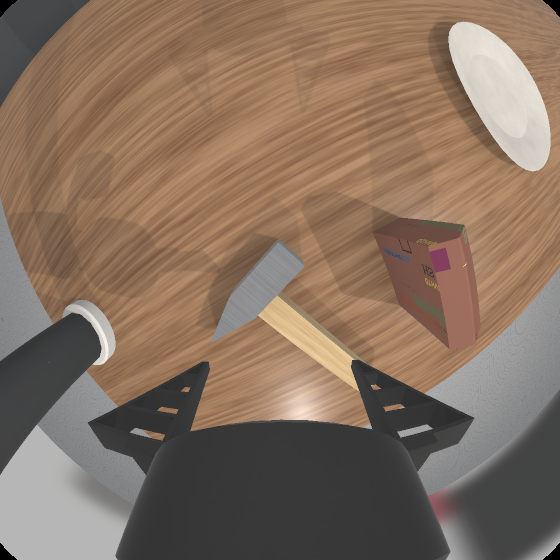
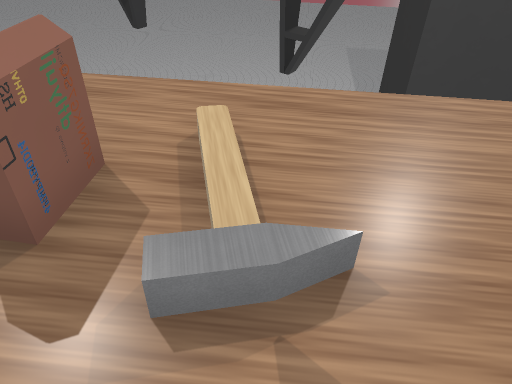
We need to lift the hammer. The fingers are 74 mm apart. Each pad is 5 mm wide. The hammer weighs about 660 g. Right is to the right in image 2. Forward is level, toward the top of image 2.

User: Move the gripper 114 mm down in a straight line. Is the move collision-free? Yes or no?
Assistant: No
